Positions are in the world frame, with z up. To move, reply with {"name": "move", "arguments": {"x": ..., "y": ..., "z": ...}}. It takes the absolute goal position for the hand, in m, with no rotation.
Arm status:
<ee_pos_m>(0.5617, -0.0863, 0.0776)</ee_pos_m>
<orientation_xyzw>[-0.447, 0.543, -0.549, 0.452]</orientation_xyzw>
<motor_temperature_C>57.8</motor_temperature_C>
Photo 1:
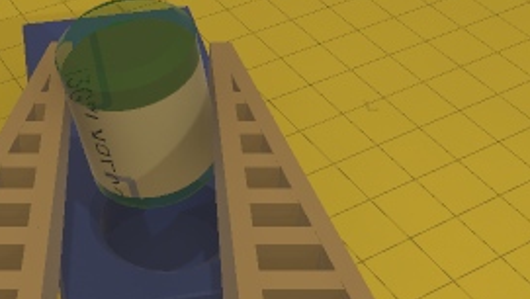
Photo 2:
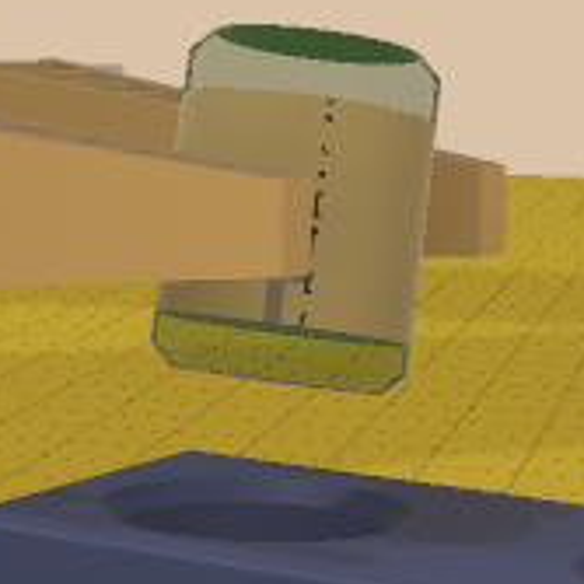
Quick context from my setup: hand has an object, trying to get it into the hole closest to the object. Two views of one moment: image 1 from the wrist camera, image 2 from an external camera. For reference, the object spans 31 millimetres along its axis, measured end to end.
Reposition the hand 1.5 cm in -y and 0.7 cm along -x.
{"name": "move", "arguments": {"x": 0.5547, "y": -0.1013, "z": 0.0776}}

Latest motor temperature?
57.8 C
